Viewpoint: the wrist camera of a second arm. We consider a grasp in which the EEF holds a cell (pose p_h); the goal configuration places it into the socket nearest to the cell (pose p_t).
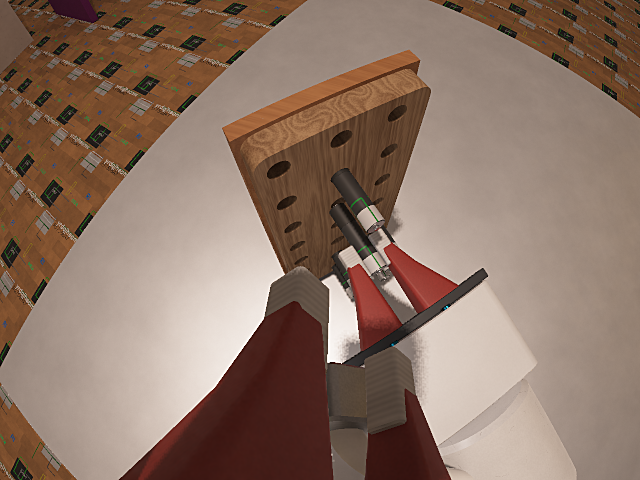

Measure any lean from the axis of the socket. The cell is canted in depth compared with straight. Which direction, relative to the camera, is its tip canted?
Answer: Toward the camera

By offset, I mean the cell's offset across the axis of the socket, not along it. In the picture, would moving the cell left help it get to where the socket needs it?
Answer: No
